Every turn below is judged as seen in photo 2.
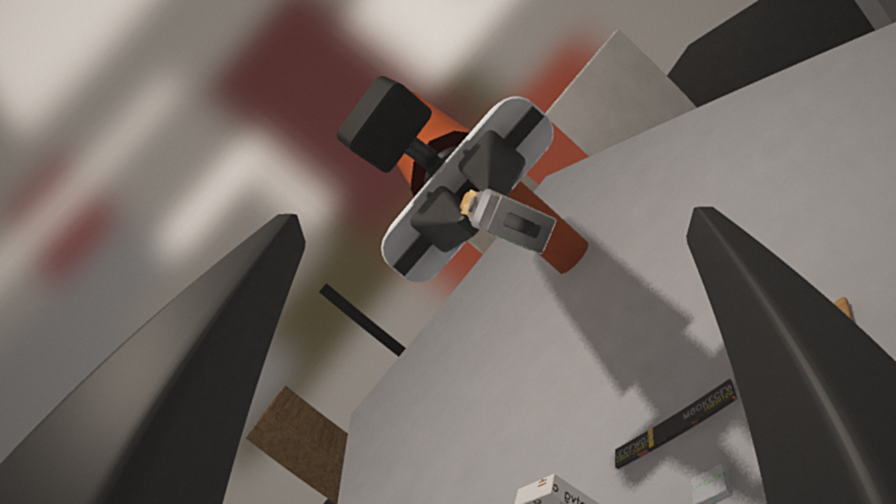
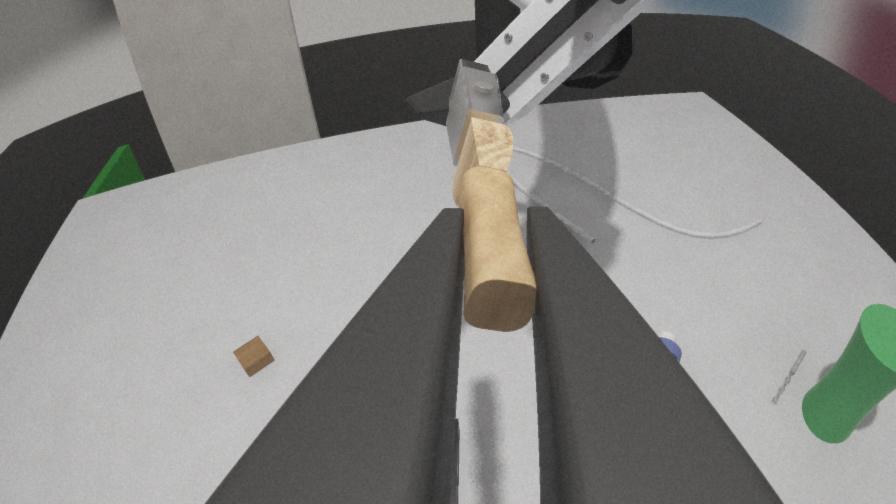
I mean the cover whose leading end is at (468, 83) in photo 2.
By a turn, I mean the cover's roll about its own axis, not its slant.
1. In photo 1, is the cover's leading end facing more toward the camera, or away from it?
Toward
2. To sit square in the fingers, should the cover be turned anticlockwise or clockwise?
Anticlockwise
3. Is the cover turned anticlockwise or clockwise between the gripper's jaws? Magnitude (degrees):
Clockwise, 18 degrees
